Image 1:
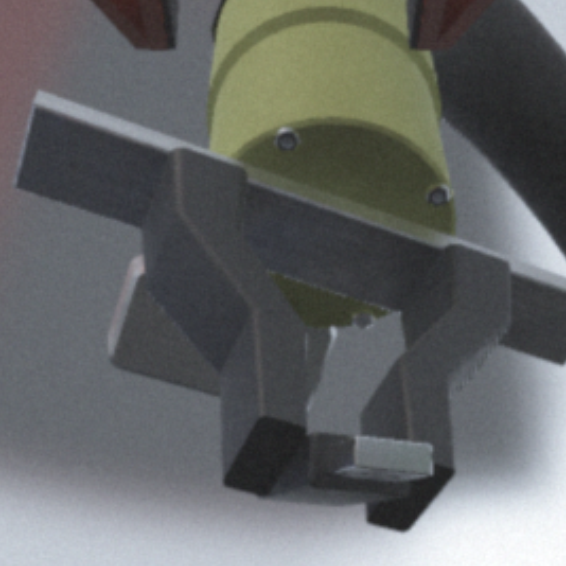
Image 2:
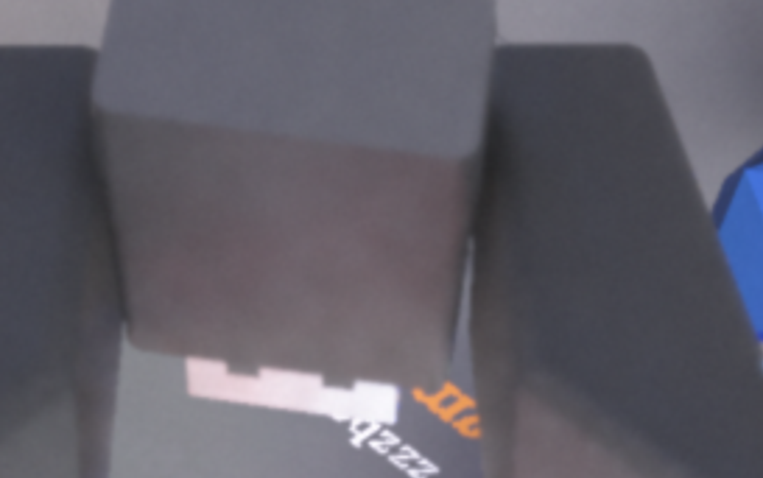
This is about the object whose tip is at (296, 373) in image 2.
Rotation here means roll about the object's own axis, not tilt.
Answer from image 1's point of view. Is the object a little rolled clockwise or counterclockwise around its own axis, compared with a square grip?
counterclockwise
